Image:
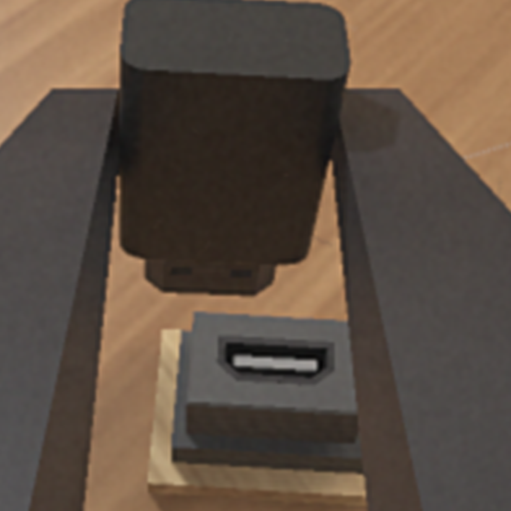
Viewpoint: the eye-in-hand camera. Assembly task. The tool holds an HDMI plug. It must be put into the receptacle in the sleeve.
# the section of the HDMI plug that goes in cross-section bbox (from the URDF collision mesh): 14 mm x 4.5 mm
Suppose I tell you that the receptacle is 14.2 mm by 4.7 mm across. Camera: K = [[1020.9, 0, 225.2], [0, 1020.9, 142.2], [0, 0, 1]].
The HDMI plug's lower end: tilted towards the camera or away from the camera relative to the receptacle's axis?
towards
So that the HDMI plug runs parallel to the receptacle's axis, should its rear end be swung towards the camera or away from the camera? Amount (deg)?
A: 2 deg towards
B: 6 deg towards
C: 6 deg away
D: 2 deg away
B
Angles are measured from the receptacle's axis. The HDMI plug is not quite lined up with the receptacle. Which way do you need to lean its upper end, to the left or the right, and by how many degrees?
To the left, 2°
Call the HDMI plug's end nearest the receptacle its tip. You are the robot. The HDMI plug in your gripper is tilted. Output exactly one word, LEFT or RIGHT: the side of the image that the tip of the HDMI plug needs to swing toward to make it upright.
RIGHT
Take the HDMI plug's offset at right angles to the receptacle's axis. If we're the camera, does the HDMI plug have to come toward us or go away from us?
away from us
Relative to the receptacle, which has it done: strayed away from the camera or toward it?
toward
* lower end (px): (208, 279)
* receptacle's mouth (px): (276, 360)
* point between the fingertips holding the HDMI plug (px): (225, 108)
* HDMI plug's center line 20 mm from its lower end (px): (222, 152)
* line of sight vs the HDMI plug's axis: 36 deg
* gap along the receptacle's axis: 32.6 mm
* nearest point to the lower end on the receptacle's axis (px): (295, 228)
